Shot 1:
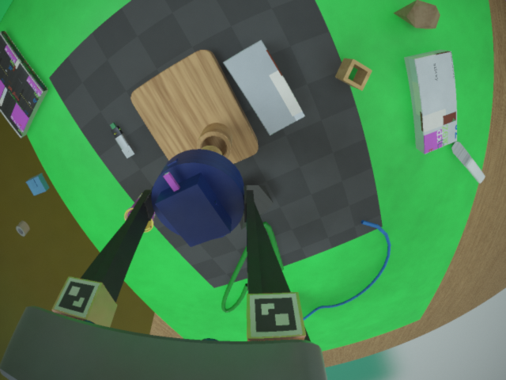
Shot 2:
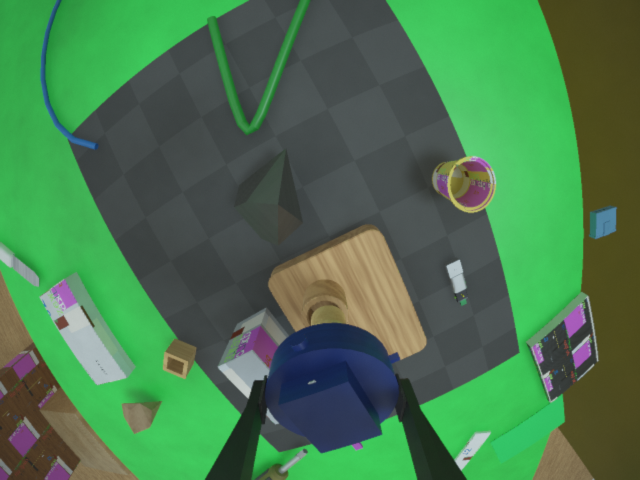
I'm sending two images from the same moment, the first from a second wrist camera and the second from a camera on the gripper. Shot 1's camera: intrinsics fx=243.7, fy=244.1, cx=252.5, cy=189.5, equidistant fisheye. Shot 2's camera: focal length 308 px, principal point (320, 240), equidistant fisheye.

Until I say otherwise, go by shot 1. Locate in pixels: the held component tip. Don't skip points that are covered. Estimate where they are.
(210, 156)
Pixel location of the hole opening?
(213, 148)
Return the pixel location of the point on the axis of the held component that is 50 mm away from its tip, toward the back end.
(200, 192)
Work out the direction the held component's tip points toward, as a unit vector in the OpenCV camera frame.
[-0.03, -0.53, 0.85]
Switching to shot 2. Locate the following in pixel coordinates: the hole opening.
(325, 316)
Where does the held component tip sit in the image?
(328, 319)
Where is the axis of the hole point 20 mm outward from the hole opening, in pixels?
(325, 335)
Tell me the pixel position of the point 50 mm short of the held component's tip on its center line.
(331, 378)
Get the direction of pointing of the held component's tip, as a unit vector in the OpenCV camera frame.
[0.00, -0.27, 0.96]
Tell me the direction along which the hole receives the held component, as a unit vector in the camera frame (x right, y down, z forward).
[0.00, -0.27, 0.96]
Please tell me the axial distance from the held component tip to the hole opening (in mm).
8.5 mm
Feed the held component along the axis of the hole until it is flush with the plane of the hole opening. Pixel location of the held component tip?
(328, 312)
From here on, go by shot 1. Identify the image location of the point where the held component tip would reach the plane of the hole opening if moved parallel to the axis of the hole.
(211, 152)
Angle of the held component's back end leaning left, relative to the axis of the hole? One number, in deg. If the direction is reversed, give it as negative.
0.0
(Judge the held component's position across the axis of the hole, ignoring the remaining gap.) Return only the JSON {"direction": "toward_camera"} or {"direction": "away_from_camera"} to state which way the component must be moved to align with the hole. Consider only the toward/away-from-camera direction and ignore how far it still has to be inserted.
{"direction": "toward_camera"}
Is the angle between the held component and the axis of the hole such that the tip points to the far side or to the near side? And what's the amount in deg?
0.0°
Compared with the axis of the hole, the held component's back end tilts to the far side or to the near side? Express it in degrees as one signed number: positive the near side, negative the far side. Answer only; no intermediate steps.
0.0
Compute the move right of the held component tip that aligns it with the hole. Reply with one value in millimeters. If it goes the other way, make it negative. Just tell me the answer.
0.5
